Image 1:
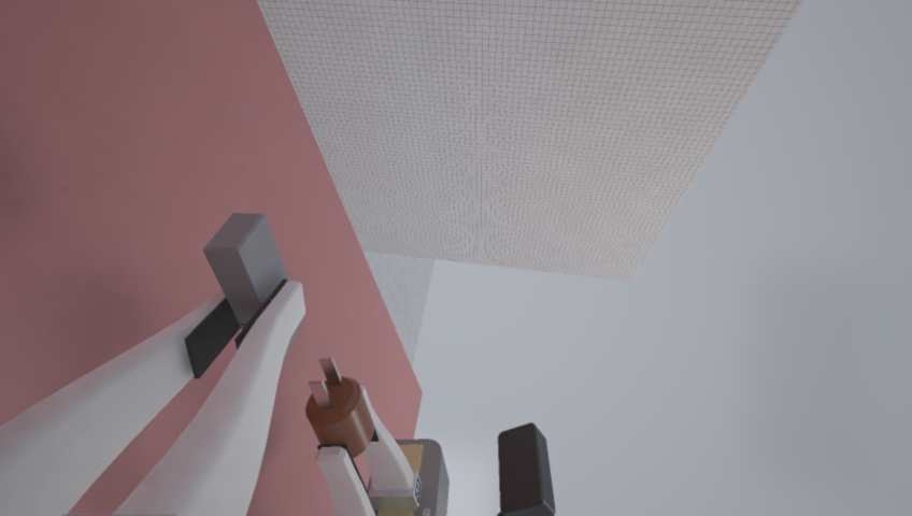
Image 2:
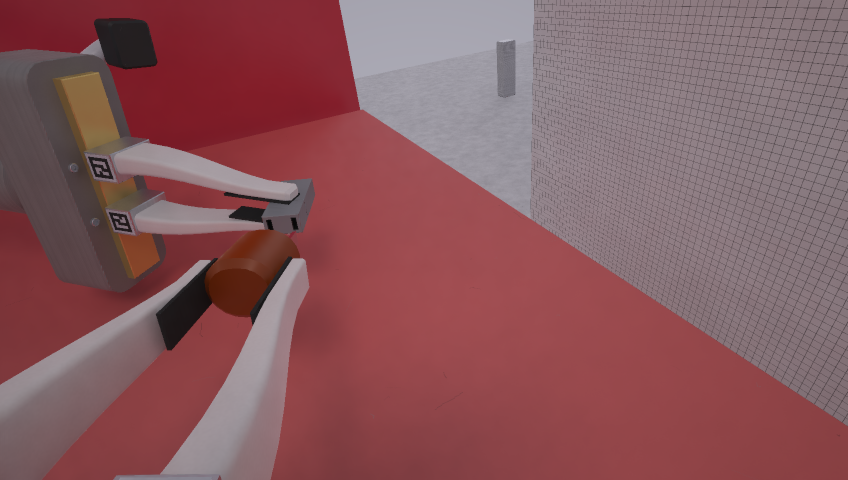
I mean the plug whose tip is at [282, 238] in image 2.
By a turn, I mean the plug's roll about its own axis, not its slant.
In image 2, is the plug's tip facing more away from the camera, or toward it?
Away
